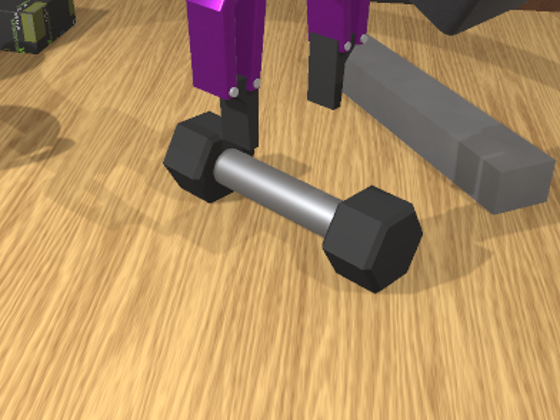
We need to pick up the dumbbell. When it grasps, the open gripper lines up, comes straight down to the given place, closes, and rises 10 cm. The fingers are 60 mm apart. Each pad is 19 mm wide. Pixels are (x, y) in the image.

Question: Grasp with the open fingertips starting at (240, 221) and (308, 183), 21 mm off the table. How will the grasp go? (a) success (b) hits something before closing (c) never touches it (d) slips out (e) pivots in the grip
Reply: a
